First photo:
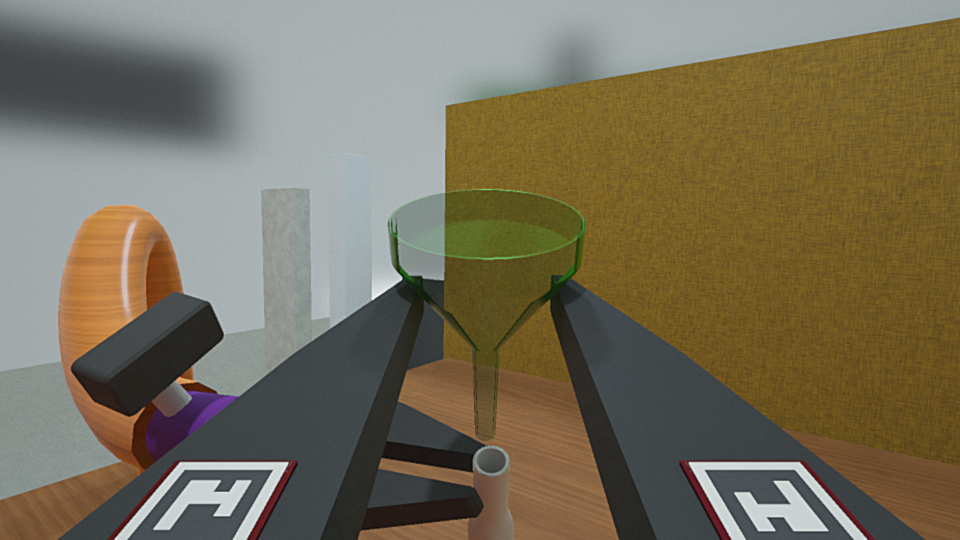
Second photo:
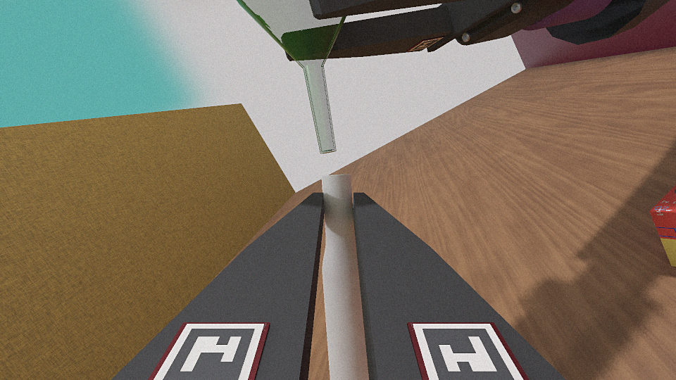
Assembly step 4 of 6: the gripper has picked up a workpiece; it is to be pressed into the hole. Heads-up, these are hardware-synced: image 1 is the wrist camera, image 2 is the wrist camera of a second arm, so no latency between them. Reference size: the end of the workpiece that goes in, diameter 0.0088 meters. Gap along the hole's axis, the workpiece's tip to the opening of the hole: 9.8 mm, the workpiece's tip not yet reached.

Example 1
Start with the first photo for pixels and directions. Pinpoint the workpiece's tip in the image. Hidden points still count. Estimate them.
(485, 433)
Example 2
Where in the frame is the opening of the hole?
(491, 460)
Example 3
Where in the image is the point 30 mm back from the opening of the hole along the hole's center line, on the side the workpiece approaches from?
(491, 399)
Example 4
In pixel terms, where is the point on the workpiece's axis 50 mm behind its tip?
(486, 307)
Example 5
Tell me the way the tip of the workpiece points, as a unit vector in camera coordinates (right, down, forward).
[0.00, 0.89, 0.45]
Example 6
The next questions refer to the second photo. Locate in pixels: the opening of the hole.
(335, 175)
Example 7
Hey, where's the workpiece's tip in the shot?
(328, 152)
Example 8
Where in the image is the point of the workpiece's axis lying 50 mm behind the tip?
(307, 34)
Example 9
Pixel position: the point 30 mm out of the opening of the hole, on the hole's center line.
(330, 106)
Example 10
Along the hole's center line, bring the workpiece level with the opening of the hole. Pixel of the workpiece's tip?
(330, 175)
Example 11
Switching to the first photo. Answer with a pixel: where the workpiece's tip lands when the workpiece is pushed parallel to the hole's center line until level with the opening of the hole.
(485, 451)
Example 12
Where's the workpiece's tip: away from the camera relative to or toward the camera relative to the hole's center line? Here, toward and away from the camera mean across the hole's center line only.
away
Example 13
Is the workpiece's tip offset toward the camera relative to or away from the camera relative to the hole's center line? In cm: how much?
away, 0.35 cm
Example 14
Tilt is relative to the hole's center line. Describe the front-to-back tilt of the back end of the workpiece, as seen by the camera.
Leaning away from the camera
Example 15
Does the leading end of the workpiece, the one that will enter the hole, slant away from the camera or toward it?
toward
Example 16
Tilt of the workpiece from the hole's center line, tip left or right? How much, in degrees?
left, 0.2 deg
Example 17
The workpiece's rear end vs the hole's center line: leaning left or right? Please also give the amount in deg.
right, 0.2 deg
